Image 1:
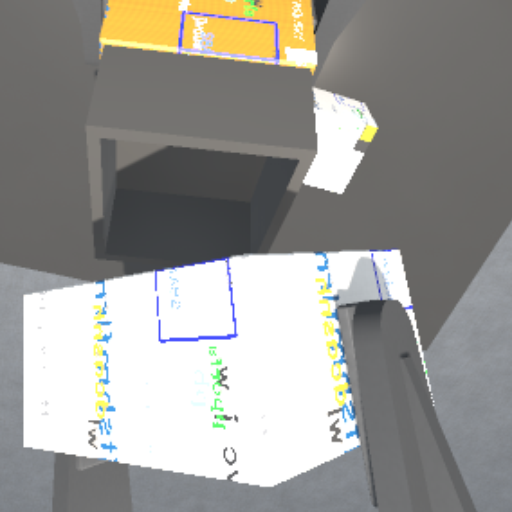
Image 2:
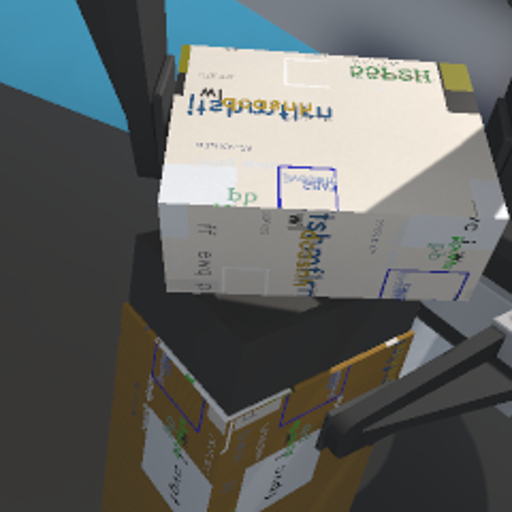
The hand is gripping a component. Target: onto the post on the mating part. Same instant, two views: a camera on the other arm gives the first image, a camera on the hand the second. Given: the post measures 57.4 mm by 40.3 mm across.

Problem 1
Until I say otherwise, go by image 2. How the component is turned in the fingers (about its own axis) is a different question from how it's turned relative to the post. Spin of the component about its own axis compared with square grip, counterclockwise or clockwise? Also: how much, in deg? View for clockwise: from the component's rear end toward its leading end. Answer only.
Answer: 5.6° counterclockwise

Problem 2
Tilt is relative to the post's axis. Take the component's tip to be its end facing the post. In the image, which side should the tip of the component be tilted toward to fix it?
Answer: Left

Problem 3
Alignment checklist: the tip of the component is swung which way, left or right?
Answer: right

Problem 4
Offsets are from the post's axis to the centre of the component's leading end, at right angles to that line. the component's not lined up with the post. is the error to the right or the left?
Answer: to the right

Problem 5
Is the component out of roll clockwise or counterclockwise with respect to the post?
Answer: clockwise

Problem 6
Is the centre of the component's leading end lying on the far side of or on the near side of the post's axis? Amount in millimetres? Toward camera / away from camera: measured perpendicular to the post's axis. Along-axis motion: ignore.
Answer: 2 mm to the near side

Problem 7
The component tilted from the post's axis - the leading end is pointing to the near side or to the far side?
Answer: far side
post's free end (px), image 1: (187, 214)
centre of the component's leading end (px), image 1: (203, 272)
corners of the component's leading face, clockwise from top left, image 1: (24, 294), (240, 254), (398, 248), (183, 282)
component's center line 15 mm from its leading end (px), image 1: (211, 357)
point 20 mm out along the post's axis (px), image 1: (179, 311)
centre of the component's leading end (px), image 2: (316, 214)
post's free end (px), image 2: (291, 253)
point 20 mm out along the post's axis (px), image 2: (309, 177)
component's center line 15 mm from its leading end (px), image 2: (325, 167)
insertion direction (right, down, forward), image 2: [-0.22, 0.85, 0.48]
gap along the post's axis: 13 mm
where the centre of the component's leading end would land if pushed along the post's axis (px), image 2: (305, 261)
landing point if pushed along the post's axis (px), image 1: (206, 213)

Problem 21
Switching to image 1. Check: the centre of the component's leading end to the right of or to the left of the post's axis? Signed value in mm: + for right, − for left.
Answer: 4
